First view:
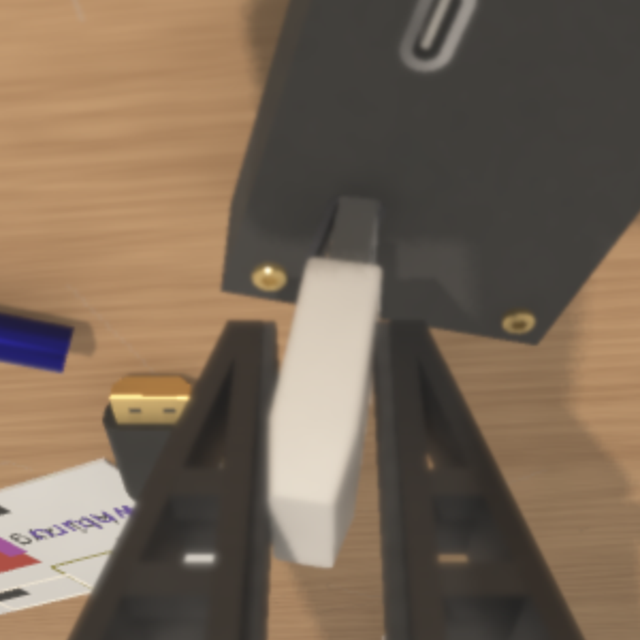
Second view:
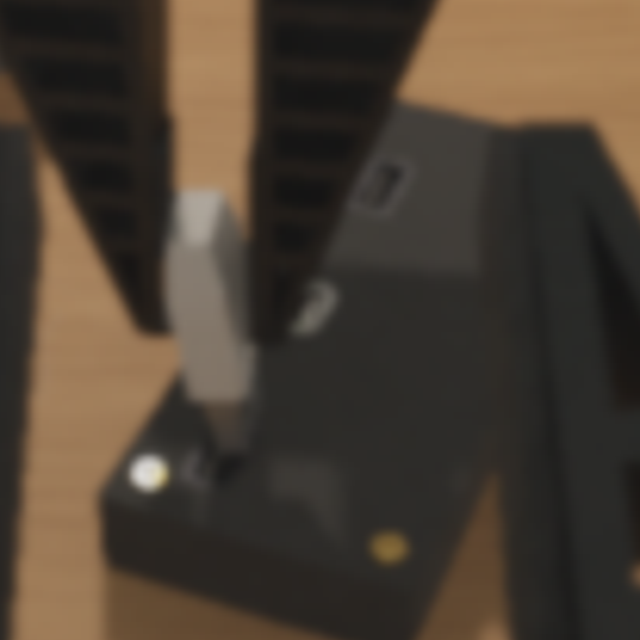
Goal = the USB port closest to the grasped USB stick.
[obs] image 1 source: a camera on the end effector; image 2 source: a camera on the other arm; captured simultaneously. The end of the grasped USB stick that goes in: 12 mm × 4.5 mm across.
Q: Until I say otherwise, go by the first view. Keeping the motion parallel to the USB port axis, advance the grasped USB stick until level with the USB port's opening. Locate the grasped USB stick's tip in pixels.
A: (357, 220)

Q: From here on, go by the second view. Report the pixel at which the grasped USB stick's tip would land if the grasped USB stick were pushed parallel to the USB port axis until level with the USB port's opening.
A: (239, 434)

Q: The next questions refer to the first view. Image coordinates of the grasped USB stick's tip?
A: (358, 233)

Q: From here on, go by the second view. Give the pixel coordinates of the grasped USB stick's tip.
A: (239, 424)

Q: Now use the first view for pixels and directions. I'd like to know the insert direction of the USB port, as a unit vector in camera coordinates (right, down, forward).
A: [0.00, -0.69, 0.72]

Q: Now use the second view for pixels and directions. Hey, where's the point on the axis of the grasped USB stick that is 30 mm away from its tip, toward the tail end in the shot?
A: (204, 261)

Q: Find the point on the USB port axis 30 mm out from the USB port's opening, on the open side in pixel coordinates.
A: (222, 296)

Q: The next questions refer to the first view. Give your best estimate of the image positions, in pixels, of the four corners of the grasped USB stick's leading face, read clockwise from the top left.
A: (340, 194), (378, 198), (374, 269), (338, 265)

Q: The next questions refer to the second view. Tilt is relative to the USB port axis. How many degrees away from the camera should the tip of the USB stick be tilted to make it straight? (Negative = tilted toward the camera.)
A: 4°

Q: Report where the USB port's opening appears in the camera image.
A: (224, 450)

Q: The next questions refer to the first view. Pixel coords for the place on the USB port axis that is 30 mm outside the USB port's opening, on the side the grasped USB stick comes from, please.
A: (348, 463)

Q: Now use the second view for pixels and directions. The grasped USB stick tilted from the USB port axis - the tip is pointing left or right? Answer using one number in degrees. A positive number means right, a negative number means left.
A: 9

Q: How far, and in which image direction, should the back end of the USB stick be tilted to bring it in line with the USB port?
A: 9° to the right

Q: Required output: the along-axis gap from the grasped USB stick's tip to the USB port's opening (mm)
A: 2.1 mm

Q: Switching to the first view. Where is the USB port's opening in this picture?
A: (343, 238)

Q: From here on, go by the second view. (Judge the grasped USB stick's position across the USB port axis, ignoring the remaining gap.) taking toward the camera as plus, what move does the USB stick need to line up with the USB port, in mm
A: +3.1 mm

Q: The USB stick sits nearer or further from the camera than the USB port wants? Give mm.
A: Further, 3.1 mm.

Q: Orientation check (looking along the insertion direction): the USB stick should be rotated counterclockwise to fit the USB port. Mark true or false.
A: False

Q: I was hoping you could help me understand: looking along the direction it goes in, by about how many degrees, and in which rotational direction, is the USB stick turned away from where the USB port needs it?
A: 16° counterclockwise

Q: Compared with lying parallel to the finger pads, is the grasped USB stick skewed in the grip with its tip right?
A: Yes
